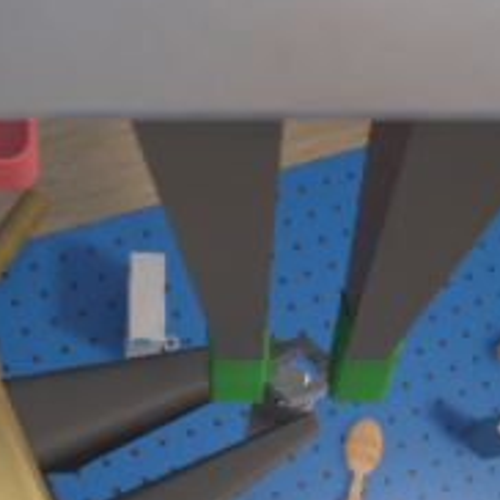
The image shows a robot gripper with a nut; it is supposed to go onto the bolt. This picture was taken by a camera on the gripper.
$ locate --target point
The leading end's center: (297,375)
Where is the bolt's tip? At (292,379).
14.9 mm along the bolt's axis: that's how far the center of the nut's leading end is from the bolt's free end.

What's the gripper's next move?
Tilt the nut's rear end 6° right and 6° down in the image, pivoting on its leading end. Shift the nut 2 mm up in the image. Then slide it straight on.
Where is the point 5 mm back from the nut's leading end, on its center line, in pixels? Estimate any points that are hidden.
(297,367)
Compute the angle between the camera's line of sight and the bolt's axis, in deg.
10°
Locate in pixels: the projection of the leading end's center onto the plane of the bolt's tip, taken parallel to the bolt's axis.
(290,389)
